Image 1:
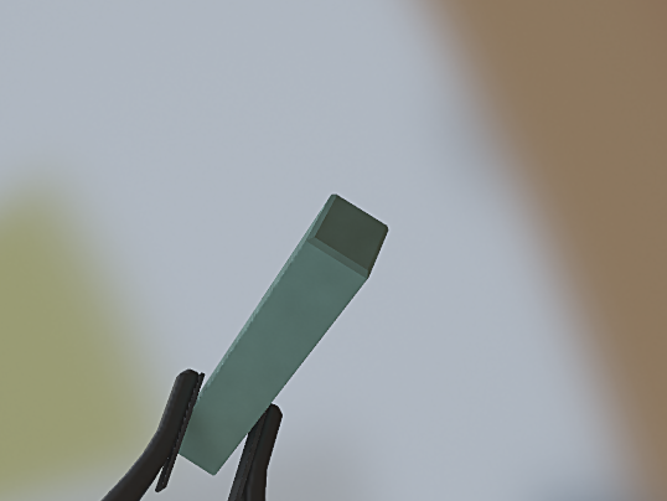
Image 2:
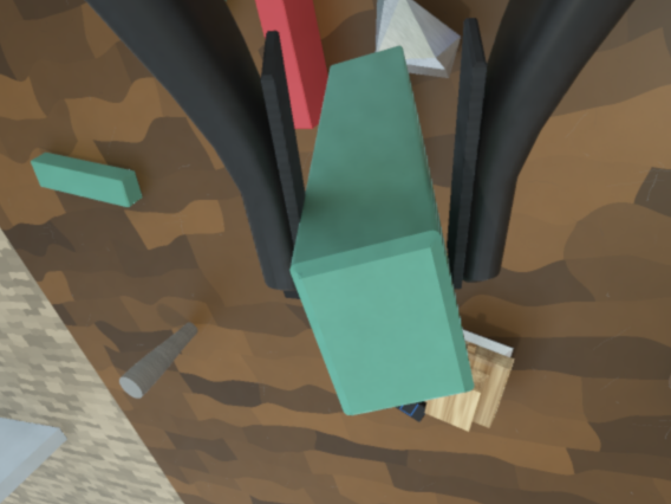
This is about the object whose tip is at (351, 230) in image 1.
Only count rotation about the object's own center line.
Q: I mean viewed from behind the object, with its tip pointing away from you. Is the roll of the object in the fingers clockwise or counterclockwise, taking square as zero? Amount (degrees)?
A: 12° counterclockwise

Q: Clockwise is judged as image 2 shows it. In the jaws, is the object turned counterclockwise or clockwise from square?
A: Counterclockwise

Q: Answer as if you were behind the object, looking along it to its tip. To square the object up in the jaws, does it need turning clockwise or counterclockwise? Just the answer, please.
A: Clockwise

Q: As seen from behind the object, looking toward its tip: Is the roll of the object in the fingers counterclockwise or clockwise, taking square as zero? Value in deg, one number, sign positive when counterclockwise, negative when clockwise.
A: 12
